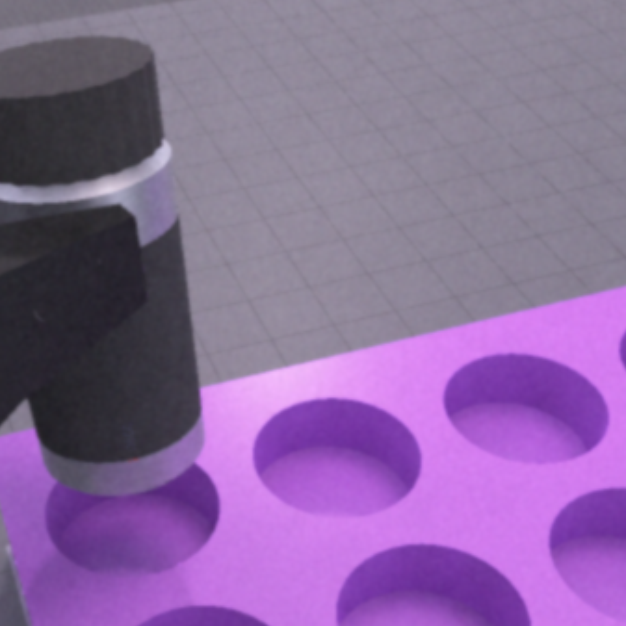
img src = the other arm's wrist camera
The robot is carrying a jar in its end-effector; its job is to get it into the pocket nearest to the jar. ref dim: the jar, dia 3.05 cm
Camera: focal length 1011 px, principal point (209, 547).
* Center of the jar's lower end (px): (125, 452)
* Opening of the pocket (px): (132, 507)
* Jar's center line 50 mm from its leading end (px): (76, 189)
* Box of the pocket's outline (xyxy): [44, 445, 220, 576]
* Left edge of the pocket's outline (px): (44, 517)
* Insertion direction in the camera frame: [0.02, 0.64, 0.77]
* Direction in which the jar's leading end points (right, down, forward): [0.10, 0.75, 0.65]
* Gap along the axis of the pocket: 15.2 mm
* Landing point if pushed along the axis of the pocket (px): (132, 506)
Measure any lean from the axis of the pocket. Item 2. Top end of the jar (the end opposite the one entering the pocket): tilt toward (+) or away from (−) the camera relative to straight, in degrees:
-10°
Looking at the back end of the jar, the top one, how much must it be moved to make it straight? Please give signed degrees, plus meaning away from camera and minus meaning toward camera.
-10°
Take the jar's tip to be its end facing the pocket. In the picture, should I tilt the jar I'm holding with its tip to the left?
Yes
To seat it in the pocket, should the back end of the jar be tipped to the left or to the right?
right
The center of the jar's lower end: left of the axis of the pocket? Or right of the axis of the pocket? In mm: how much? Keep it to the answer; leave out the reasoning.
Left, 0.1 mm
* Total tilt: 11 degrees
